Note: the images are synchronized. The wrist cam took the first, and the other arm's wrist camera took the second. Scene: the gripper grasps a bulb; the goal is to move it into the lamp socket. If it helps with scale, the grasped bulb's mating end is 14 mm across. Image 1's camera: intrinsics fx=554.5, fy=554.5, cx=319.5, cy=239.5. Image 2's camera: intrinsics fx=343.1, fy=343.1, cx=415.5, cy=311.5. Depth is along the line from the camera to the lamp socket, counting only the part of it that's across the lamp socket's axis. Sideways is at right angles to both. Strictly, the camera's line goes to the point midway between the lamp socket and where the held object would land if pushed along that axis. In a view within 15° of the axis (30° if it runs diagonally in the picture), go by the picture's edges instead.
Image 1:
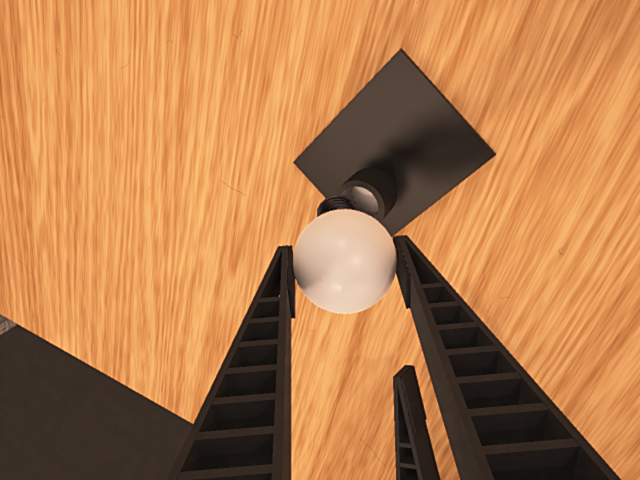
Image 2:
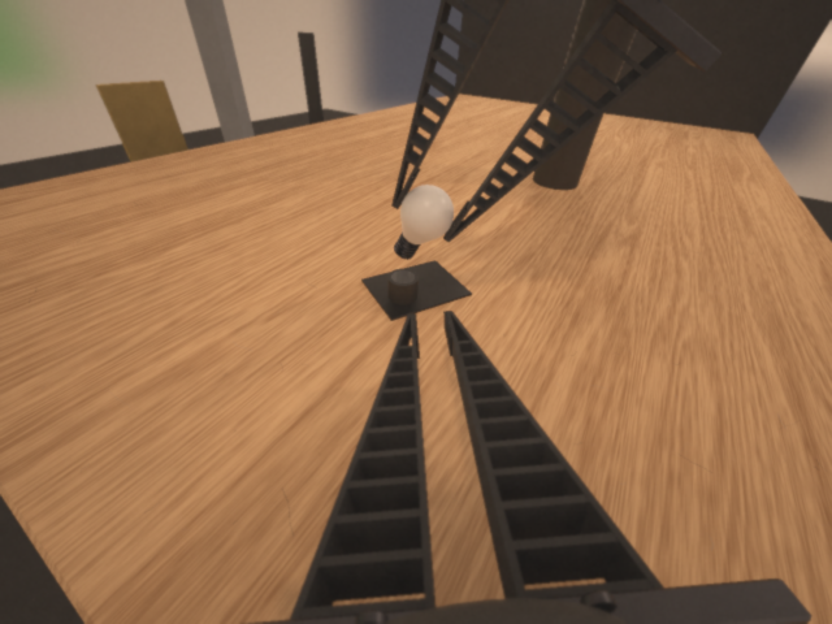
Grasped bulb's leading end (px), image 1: (337, 212)
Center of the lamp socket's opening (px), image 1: (358, 206)
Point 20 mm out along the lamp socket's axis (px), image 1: (337, 228)
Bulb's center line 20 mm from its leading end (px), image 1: (341, 241)
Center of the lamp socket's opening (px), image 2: (403, 276)
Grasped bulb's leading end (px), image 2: (403, 251)
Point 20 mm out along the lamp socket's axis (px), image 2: (403, 249)
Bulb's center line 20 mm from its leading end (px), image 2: (417, 228)
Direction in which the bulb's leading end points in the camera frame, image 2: [-0.45, 0.56, 0.70]
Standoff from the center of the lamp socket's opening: 0.0158 m
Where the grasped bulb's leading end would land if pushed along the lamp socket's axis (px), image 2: (402, 273)
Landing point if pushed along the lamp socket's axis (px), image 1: (354, 196)
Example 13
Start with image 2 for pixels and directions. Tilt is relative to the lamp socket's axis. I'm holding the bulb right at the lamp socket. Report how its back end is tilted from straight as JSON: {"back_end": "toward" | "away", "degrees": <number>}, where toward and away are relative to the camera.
{"back_end": "toward", "degrees": 12.1}
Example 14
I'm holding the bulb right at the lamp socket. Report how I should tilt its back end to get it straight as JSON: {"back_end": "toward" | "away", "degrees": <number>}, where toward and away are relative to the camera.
{"back_end": "away", "degrees": 12.1}
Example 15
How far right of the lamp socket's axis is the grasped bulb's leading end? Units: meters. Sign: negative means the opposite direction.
-0.0004
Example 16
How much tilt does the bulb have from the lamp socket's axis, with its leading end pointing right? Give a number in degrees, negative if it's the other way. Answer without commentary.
-24.0
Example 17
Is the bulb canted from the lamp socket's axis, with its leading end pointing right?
No
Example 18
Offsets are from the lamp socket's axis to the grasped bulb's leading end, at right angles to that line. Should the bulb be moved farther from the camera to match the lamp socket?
No
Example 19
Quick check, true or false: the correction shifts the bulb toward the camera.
True
